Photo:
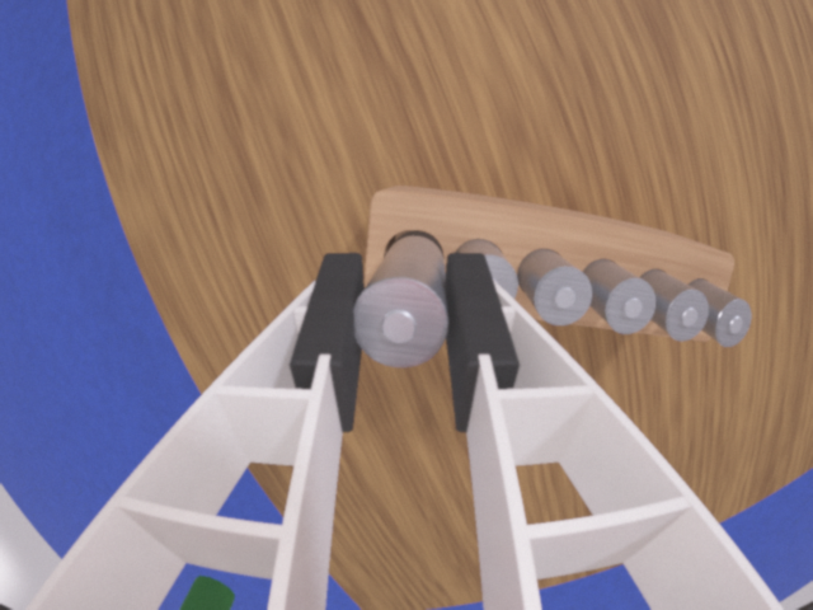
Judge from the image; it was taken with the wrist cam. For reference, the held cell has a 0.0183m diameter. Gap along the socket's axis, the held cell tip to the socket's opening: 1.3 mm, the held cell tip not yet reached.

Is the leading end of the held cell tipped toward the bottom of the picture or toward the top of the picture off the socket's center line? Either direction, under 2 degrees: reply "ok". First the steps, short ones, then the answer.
Leading end at (416,256)
50 mm back along its center line: (405,300)
If it were straight, that would be at (405,302)
The difference has a component of 1.6 px toward the top of the picture
At about 4.27 px/mm, that's 1.6 / 4.27 = 0.4 mm
Its tail end leans asin(0.4 / 50) = 0° that way
Answer: ok
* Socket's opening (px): (410,256)
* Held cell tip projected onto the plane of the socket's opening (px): (417,255)
